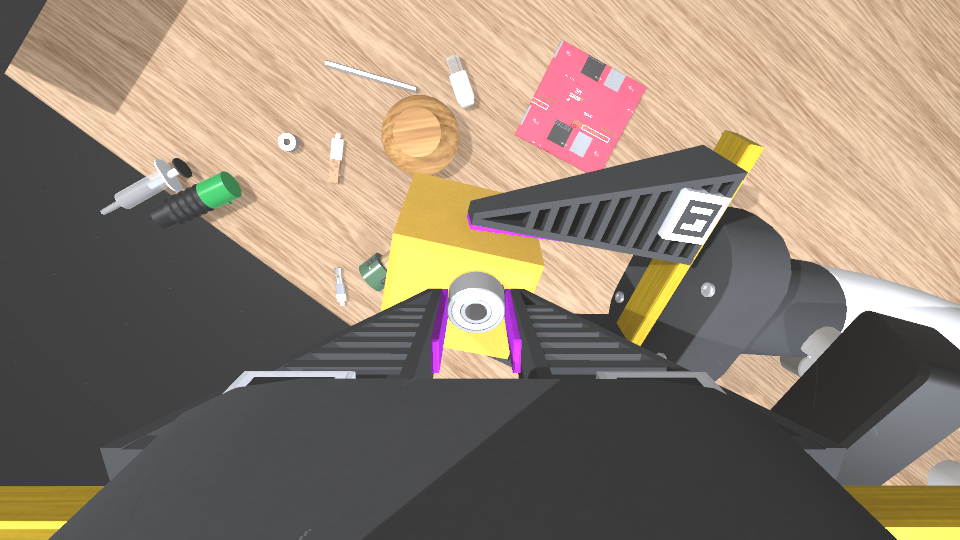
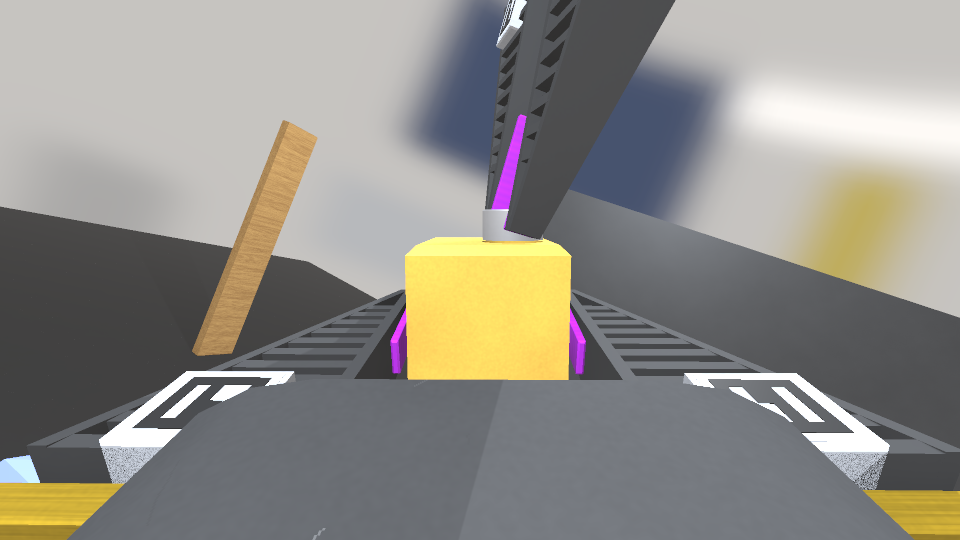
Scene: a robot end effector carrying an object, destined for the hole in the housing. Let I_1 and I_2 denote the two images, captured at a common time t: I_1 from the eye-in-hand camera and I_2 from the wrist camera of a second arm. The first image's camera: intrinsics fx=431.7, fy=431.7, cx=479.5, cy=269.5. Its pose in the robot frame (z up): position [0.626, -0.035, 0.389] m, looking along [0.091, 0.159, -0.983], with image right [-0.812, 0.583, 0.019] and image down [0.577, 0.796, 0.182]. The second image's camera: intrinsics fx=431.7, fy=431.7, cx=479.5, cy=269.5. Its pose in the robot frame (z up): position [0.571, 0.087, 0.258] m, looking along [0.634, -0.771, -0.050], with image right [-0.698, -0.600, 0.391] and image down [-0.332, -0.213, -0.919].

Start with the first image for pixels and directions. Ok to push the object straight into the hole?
Yes. It's lined up and straight, so slide it straight in.
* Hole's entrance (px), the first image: (476, 293)
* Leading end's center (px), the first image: (476, 294)
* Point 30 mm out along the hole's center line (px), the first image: (474, 368)
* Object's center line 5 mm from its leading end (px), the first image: (476, 305)
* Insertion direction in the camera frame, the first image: [0.01, -0.56, 0.83]
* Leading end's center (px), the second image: (512, 239)
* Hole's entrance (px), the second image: (512, 241)
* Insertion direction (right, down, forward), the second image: [0.00, 0.99, 0.12]
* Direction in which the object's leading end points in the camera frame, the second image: [0.00, 0.99, 0.12]
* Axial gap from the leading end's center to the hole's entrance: 1 mm
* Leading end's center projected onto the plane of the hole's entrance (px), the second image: (512, 241)
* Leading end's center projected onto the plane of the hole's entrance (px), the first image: (476, 293)

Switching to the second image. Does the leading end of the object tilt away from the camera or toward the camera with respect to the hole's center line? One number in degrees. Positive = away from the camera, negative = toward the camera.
0
